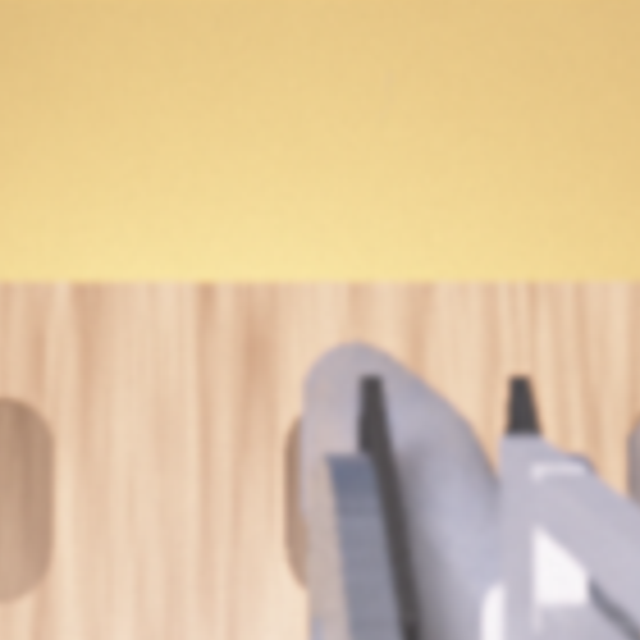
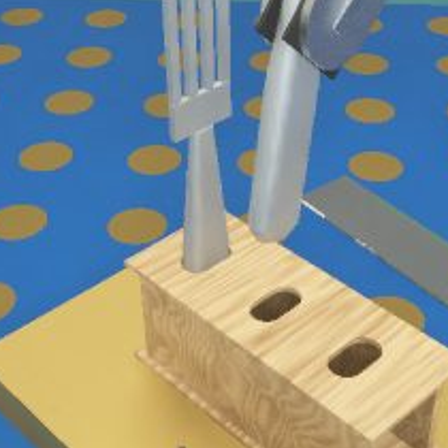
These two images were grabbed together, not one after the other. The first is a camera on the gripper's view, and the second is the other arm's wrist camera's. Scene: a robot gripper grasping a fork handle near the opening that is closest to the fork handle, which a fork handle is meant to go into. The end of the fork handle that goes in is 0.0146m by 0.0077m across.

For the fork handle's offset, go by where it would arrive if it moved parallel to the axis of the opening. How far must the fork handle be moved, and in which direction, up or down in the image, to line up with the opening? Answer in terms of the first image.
2 mm down
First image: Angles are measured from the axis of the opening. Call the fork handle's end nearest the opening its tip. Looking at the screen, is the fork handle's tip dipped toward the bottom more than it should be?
No
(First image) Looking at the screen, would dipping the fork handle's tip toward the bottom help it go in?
Yes
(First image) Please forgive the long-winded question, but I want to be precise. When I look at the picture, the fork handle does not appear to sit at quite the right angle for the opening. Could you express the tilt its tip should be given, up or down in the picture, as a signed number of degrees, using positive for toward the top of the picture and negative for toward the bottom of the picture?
-13°
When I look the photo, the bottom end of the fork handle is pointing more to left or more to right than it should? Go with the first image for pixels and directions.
left
